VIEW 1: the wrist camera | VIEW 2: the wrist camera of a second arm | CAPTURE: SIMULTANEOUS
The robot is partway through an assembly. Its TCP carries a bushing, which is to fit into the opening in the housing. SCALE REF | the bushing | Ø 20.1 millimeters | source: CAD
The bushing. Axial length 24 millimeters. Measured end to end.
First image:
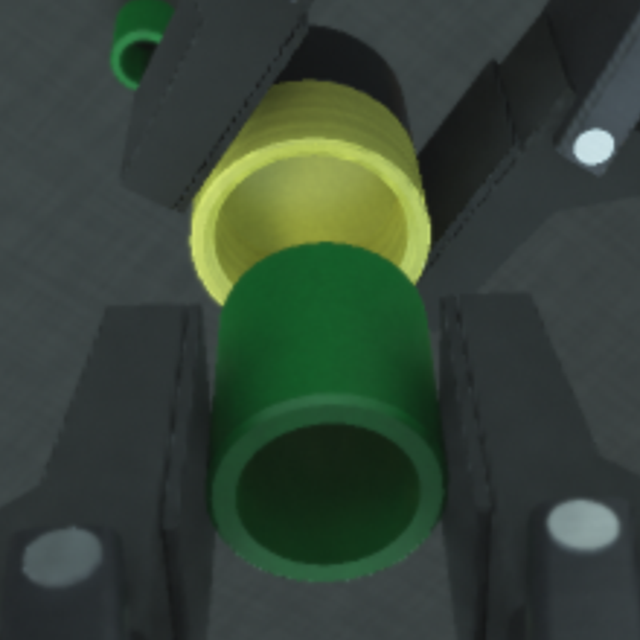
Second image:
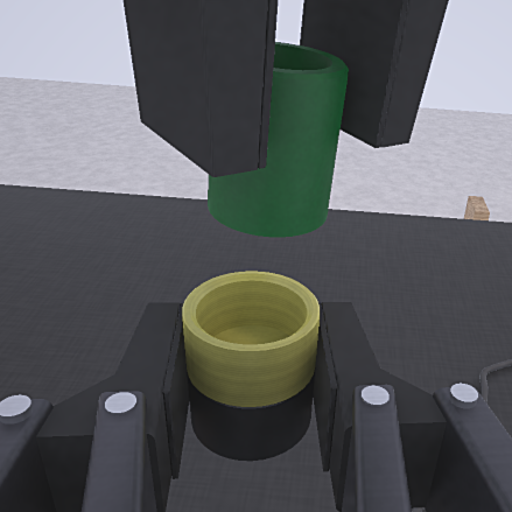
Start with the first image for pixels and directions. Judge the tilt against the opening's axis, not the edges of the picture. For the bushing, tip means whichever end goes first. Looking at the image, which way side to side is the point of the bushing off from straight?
Right

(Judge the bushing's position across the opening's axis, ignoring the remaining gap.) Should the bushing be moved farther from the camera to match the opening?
Yes

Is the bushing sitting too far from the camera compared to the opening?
No

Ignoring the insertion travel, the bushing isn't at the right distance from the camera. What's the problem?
It's too close to the camera.

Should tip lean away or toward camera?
toward

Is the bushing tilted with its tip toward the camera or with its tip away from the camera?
It's tilted 3.2° with its tip away from the camera.

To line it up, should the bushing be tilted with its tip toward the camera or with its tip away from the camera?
Tilt it 3.2° with its tip toward the camera.
